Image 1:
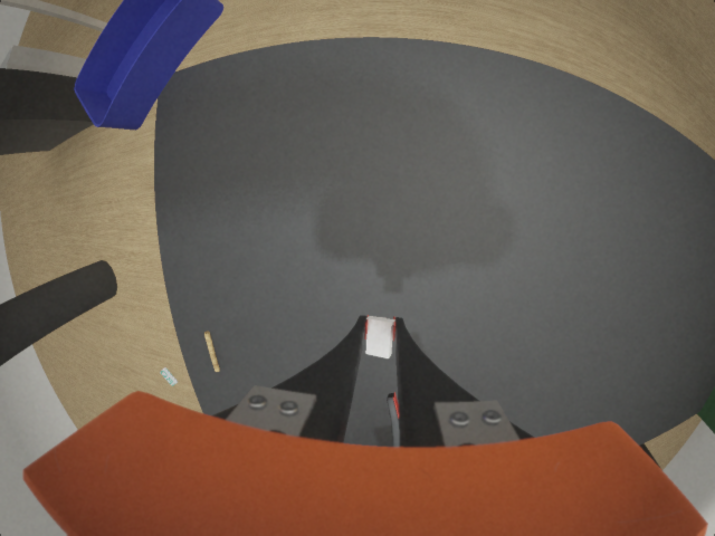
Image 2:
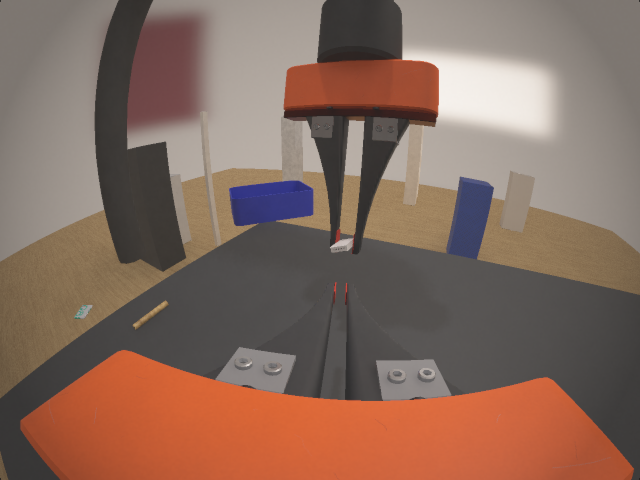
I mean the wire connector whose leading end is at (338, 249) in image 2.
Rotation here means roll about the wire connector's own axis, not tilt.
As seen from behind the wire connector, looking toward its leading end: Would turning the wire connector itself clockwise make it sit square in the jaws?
no
